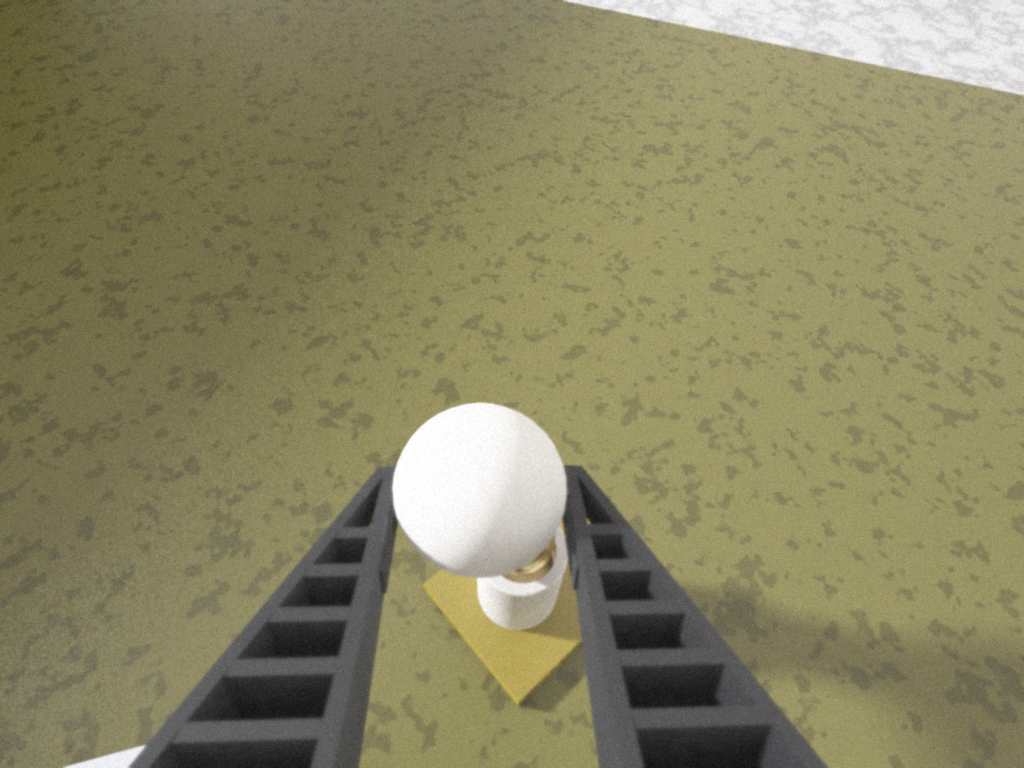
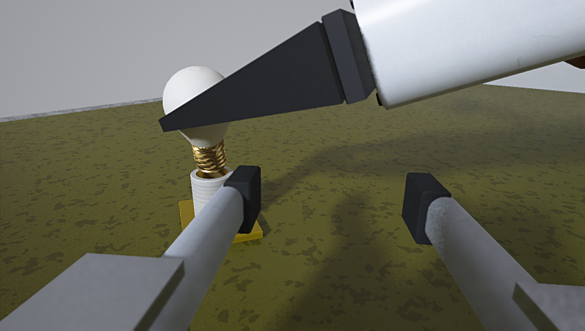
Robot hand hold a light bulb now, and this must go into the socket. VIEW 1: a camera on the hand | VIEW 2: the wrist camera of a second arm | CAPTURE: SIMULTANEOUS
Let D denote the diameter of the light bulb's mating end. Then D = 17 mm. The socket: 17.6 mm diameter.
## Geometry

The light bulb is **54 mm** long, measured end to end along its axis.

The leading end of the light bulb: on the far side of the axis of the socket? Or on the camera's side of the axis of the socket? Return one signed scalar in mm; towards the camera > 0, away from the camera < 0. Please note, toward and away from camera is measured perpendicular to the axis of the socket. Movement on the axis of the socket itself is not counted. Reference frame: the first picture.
0.1

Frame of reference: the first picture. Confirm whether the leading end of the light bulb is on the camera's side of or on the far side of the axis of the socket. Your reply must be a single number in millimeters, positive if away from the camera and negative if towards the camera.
-0.1

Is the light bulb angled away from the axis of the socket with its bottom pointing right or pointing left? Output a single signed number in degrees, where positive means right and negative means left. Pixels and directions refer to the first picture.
15

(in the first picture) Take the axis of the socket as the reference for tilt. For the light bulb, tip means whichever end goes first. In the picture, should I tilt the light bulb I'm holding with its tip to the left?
Yes

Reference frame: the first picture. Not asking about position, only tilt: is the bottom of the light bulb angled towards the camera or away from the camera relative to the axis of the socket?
away

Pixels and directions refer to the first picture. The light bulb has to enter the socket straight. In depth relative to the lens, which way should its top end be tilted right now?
Away from the lens
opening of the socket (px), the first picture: (522, 549)
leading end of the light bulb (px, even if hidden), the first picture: (523, 542)
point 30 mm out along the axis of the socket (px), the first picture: (529, 497)
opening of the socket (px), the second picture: (212, 172)
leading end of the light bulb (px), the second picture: (211, 164)
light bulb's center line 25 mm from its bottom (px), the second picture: (204, 125)
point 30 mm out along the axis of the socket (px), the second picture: (207, 119)
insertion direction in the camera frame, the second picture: [-0.01, 0.93, 0.37]
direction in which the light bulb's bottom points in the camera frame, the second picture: [0.00, 0.78, 0.63]
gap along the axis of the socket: 5.1 mm
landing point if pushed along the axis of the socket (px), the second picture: (212, 172)
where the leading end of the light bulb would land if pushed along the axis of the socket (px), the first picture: (522, 549)

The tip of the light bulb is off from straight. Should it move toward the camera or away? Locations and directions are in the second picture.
toward

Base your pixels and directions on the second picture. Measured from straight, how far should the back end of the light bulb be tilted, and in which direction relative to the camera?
16°, away from the camera
